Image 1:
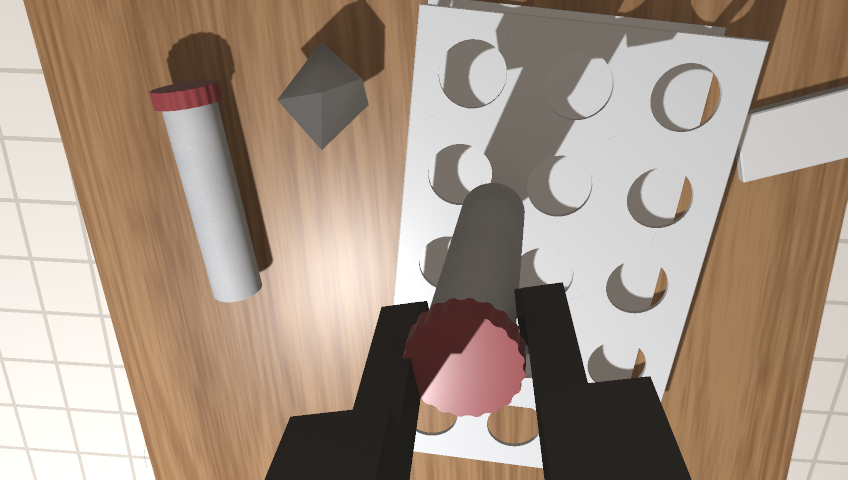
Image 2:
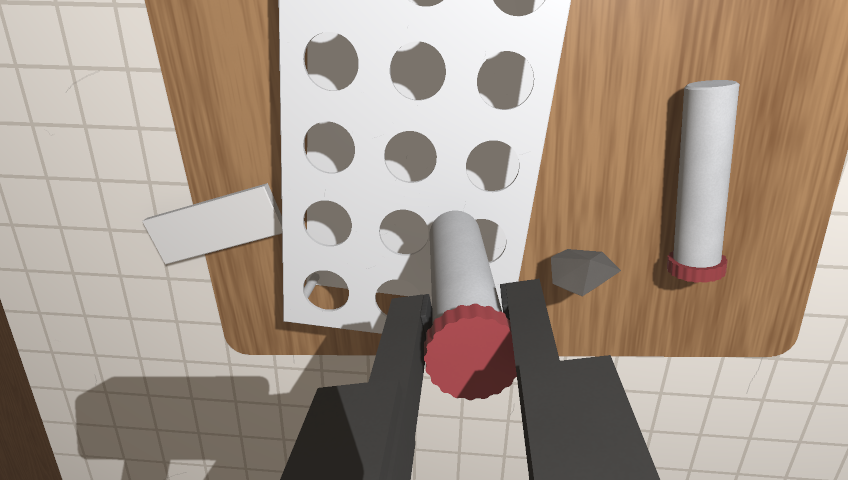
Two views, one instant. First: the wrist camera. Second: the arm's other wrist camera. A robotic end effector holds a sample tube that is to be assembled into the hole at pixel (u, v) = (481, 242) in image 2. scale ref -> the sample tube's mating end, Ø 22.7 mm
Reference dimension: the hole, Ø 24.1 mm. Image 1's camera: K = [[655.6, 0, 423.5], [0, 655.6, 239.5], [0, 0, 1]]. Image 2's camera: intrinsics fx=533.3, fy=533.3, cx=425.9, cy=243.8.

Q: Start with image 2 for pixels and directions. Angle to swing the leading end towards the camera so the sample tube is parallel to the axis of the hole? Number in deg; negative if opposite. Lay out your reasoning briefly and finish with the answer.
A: If it were straight, the sample tube would be seen about 22° from end-on
It's seen about 22° from end-on
Its tail end leans 22 - 22 = 0°
Answer: 0

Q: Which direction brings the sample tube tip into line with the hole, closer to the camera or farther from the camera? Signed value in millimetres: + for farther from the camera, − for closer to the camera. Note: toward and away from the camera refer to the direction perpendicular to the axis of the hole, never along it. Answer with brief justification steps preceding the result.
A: Image 2: leading end at (454, 233), hole at (481, 242)
Image 1: leading end at (493, 211), hole at (460, 175)
Let g be the gap along the axis, d the offset away from image 2's camera, and s the offset to the right in image 2
s ≈ -12.4 mm
In image 2 it looks -4.4 mm out along the axis: 0.4 g + 0.92 d + 0.06 s = -4.4
In image 1 it looks 12.1 mm out along the axis: 0.31 g - 0.95 d + 0.08 s = 12.1
Solving: g = 12.9 mm, d = -9.6 mm
Answer: 9.6

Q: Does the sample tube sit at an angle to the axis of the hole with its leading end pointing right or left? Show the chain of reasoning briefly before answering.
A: Leading end at (454, 233)
50 mm back along its center line: (462, 284)
If it were straight, that would be at (450, 285)
The difference has a component of 12.0 px right
At about 2.74 px/mm, that's 12.0 / 2.74 = 4.4 mm
Its tail end leans asin(4.4 / 50) = 5° that way, so its leading end points left
Answer: left
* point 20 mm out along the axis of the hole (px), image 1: (458, 192)
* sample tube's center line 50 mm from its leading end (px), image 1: (481, 274)
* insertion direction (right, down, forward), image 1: [0.08, -0.40, 0.91]
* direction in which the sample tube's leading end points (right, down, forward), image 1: [0.17, -0.41, 0.90]
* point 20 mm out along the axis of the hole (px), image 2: (481, 260)
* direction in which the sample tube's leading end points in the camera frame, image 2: [-0.01, -0.39, 0.92]
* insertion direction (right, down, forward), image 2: [0.08, -0.40, 0.91]
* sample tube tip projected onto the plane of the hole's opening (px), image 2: (455, 223)
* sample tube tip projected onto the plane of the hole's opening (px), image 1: (492, 199)

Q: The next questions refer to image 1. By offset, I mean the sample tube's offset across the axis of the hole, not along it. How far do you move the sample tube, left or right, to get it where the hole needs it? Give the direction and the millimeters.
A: 12.4 mm left

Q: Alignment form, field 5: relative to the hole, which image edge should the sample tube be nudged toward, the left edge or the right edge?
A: Left edge
